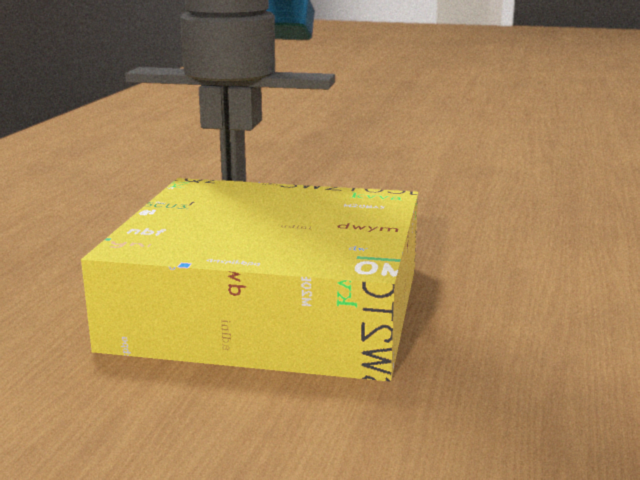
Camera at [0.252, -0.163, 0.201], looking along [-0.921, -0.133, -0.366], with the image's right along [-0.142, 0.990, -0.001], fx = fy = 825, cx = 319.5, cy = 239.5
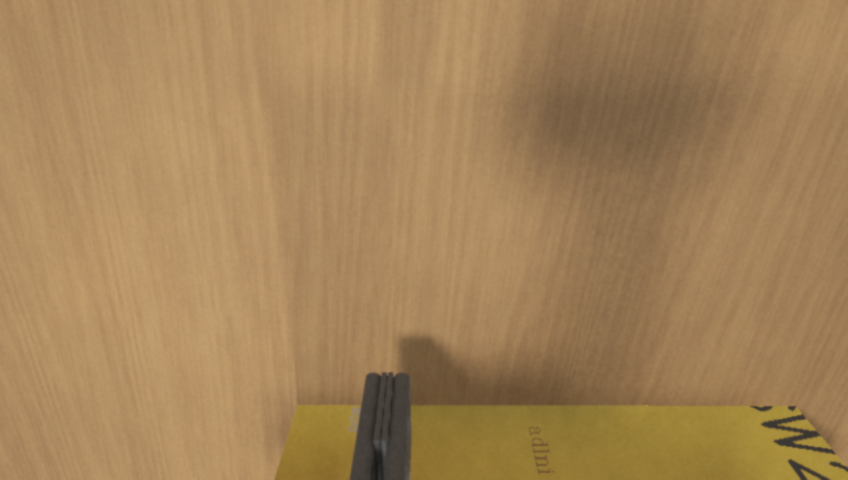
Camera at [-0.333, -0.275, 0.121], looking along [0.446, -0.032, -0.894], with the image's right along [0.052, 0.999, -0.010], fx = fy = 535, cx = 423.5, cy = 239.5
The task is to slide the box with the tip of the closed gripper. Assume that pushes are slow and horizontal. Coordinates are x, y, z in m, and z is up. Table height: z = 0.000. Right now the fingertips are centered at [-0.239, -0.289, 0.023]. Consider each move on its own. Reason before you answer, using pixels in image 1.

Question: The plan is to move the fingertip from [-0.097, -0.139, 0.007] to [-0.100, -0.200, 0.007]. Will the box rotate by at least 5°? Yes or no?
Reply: Center of mass: [269, 265]
Path: [476, 356] to [349, 345]
Looking along the push, its line passes 0.048 m left of the center of mass.
Pushing on the left turns it clockwise.
Answer: Yes

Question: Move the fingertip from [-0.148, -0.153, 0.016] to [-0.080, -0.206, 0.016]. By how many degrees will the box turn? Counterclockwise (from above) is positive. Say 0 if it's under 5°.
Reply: Center of mass: [269, 265]
Path: [447, 292] to [330, 347]
Looking along the push, its line passes 0.077 m left of the center of mass.
Pushing on the left turns it clockwise.
Answer: -20

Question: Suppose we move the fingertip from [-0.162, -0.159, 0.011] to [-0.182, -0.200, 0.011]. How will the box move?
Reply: Center of mass: [269, 265]
Path: [435, 289] to [363, 271]
Looking along the push, its line passes 0.049 m right of the center of mass.
Pushing on the right turns it counterclockwise.
Answer: It slides, and turns counterclockwise by about 10° (seen from above).

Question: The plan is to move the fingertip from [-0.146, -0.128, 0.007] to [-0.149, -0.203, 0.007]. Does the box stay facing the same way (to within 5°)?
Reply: Center of mass: [269, 265]
Path: [495, 311] to [354, 300]
Looking along the push, its line passes 0.001 m right of the center of mass.
That leaves almost no lever to turn it.
Answer: Yes.

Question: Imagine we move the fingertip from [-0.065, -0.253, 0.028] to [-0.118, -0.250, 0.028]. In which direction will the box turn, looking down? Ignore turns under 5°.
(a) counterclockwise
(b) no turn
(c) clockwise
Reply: Center of mass: [269, 265]
Path: [222, 332] to [253, 283]
The line of the push goes through the center of mass.
That leaves almost no lever to turn it.
Answer: b
